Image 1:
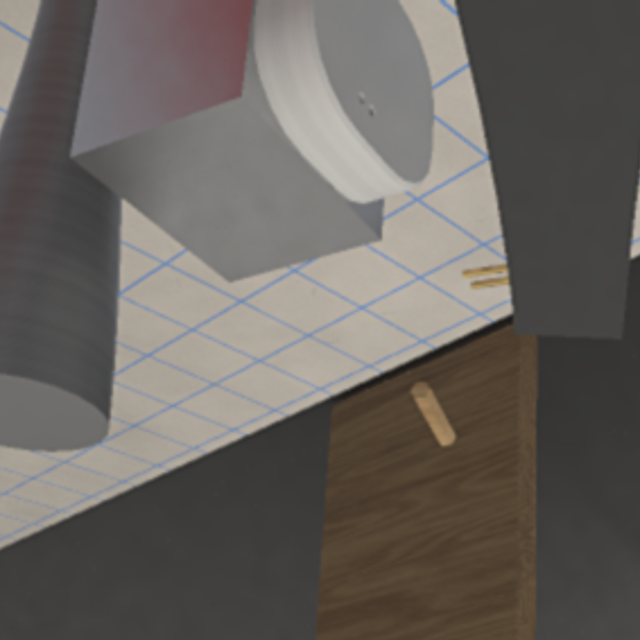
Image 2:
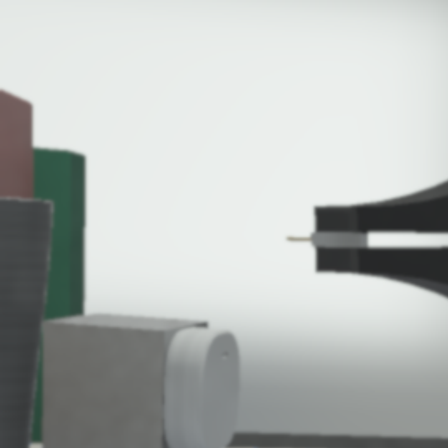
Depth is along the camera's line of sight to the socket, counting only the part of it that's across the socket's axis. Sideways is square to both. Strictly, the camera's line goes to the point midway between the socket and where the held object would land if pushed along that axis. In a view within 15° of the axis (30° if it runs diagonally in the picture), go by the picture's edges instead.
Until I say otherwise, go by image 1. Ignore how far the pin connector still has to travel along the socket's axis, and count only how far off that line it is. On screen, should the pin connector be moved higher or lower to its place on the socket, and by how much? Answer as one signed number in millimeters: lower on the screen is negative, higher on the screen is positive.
+24 mm
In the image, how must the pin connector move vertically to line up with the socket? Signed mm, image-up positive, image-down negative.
+24 mm
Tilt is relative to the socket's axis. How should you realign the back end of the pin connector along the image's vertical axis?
Tilt it up
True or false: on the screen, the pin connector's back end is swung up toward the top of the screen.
False
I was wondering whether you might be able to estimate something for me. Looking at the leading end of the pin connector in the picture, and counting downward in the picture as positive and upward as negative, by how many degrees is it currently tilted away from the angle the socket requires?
-5°
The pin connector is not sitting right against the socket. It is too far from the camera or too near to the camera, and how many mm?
Too near to the camera, by 19 mm.
